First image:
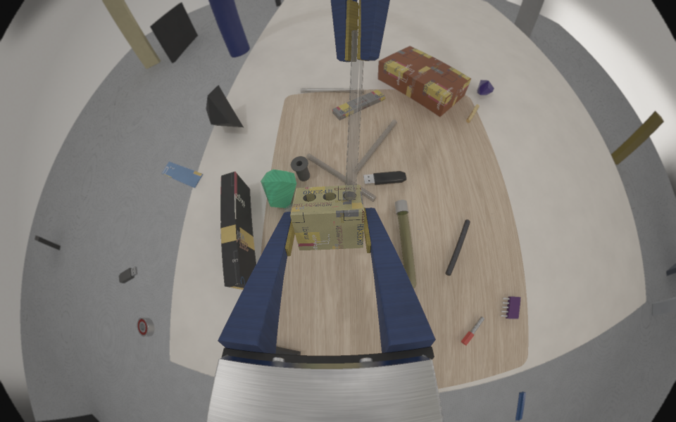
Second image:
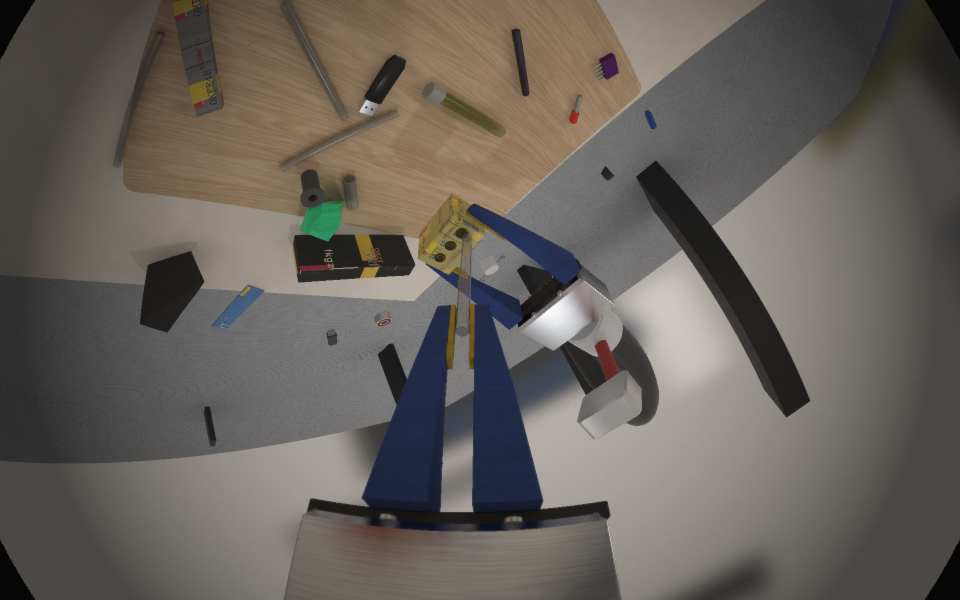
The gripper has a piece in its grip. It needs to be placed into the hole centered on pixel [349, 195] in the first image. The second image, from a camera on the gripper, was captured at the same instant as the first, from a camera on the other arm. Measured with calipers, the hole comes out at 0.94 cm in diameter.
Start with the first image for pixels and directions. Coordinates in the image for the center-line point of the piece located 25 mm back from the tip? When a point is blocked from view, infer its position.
(352, 161)
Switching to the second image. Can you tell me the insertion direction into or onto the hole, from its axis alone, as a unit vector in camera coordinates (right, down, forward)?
[-0.10, -0.72, 0.69]
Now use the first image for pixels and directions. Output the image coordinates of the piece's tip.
(350, 197)
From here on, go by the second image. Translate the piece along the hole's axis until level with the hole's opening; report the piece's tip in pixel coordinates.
(467, 236)
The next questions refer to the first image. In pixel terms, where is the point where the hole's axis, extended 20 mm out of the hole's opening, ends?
(348, 170)
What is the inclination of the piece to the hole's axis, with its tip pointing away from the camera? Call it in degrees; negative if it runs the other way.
-11
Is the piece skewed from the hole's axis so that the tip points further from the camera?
No
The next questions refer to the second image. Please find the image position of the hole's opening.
(461, 233)
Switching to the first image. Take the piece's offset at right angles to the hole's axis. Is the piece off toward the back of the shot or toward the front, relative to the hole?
Toward the front
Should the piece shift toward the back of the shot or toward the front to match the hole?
Toward the back
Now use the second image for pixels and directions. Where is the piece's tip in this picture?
(467, 238)
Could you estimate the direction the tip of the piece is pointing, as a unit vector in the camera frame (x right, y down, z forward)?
[-0.01, -0.58, 0.81]
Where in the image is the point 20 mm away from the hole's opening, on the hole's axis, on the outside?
(463, 249)
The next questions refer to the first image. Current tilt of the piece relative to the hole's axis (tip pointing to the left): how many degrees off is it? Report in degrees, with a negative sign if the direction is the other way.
+5
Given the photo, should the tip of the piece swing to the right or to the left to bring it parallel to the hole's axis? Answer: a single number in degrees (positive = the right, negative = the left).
+5
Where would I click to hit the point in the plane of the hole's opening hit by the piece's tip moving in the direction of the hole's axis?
(350, 200)
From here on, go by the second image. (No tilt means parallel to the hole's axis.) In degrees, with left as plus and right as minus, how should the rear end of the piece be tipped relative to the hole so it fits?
-5°
